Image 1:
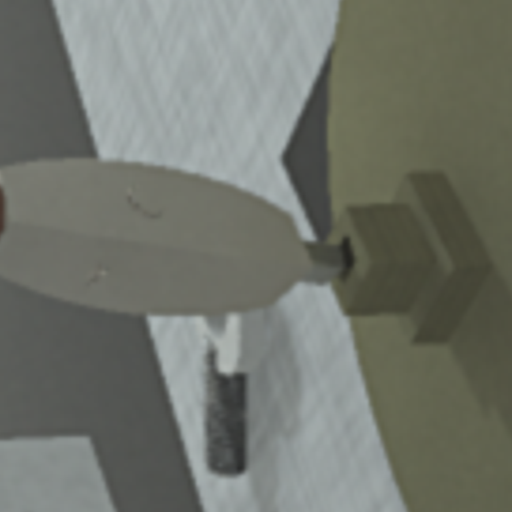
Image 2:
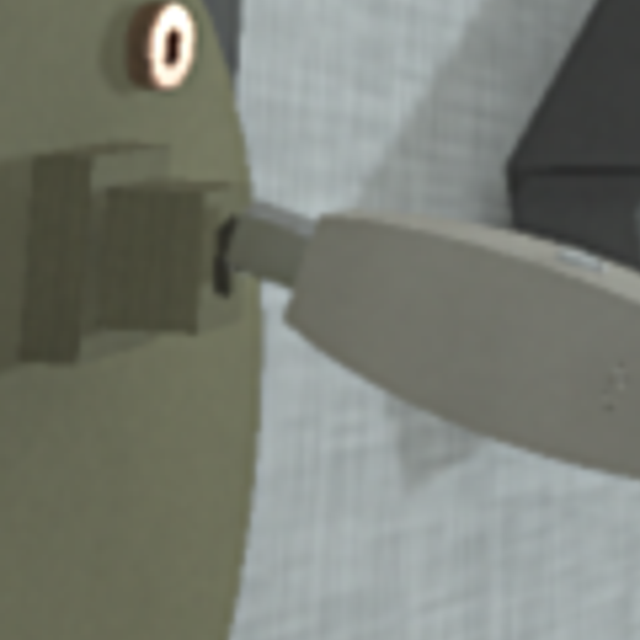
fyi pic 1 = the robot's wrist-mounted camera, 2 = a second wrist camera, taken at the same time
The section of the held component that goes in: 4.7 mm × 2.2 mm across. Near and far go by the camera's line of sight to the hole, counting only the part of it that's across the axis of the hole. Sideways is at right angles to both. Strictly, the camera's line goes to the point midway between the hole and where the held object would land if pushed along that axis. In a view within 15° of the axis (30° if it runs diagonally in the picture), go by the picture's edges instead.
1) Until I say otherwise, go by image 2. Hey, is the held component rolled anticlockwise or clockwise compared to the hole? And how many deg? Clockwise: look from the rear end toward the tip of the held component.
clockwise, 2 deg
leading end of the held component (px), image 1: (330, 267)
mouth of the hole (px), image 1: (343, 260)
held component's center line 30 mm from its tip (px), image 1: (54, 225)
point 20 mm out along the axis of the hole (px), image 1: (141, 268)
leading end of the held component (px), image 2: (239, 235)
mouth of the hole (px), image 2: (224, 258)
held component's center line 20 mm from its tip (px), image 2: (531, 340)
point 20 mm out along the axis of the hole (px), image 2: (533, 278)
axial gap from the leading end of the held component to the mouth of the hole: 0.8 mm
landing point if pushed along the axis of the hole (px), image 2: (227, 234)
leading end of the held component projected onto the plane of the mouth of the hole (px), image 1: (338, 267)
